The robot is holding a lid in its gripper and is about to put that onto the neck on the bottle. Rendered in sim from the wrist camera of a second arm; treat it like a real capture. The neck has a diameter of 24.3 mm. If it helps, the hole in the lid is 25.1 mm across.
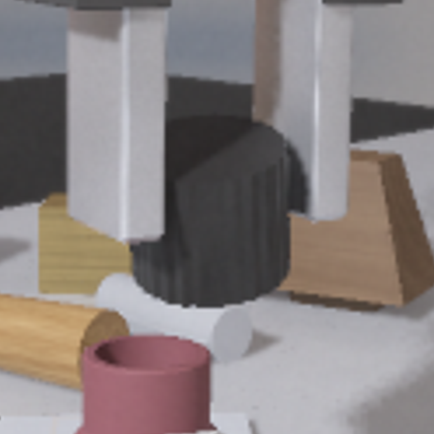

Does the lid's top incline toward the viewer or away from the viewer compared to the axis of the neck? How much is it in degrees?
toward, 15 degrees
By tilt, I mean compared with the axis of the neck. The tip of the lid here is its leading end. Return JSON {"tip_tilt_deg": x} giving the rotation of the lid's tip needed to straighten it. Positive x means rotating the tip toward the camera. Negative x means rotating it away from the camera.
{"tip_tilt_deg": 15}
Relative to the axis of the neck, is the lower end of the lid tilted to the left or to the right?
right
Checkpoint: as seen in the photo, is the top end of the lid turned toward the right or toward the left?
left
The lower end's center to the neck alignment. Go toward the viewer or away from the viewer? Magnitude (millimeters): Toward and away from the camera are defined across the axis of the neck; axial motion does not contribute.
Hard to tell from this view: somewhere between 7.0 mm toward and 3.0 mm away. A closer look or another angle would help.
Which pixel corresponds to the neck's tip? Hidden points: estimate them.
(147, 352)
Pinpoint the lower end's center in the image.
(211, 267)
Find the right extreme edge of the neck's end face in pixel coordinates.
(208, 352)
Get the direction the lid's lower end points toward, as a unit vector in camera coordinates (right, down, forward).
[0.02, 0.89, 0.46]
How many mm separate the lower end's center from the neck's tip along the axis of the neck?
16.4 mm
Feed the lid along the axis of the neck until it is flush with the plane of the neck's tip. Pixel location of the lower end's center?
(210, 351)
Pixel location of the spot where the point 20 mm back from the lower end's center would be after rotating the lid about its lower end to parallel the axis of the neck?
(213, 162)
